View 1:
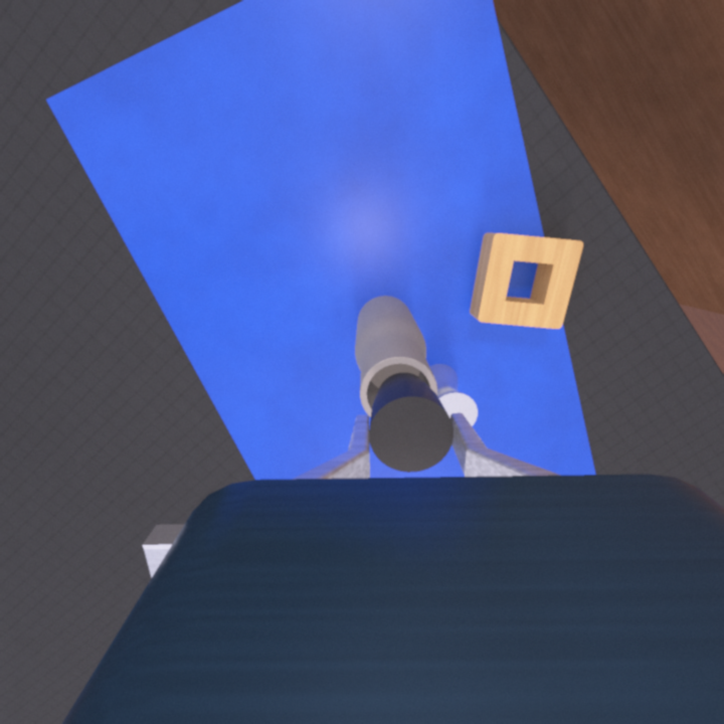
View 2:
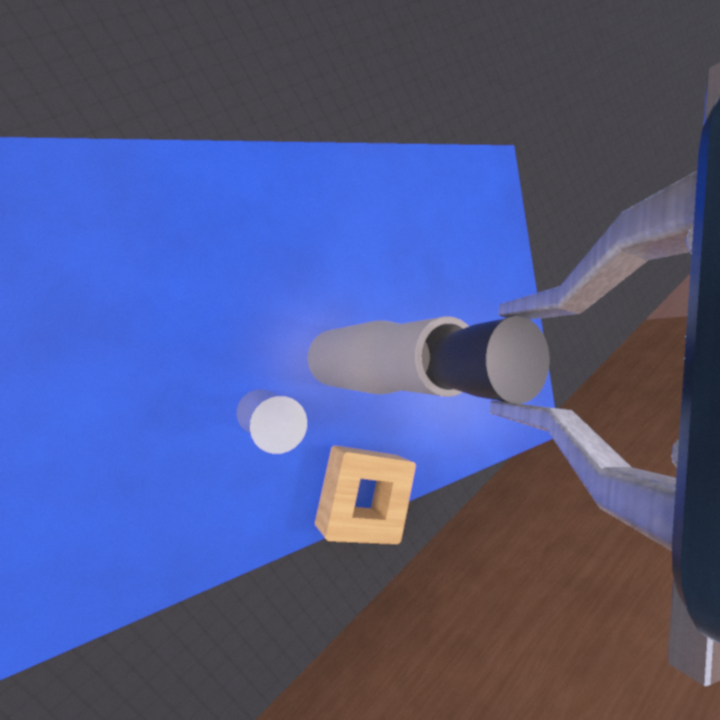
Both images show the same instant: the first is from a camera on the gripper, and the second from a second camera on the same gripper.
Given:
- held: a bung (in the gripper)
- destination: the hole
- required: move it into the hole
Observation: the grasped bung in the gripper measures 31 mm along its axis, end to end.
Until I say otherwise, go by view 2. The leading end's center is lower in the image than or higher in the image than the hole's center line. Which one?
Lower
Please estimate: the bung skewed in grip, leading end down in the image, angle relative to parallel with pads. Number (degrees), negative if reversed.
+1
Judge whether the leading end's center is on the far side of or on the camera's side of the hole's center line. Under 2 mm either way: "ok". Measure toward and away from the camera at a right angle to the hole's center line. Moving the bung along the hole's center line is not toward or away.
ok
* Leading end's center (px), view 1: (403, 396)
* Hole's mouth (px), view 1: (398, 394)
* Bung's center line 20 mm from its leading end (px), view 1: (408, 419)
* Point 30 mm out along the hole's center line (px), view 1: (406, 432)
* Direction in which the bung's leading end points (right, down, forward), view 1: [0.02, -0.30, 0.95]
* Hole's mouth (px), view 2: (449, 356)
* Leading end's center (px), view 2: (451, 360)
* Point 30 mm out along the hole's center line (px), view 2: (511, 355)
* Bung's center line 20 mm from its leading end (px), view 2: (491, 360)
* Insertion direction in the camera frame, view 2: [-0.42, 0.00, 0.91]
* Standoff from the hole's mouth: 2 mm
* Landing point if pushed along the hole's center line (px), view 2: (448, 360)
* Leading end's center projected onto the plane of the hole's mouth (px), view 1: (402, 394)
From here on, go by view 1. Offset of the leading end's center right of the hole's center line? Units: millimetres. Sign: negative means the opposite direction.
+1
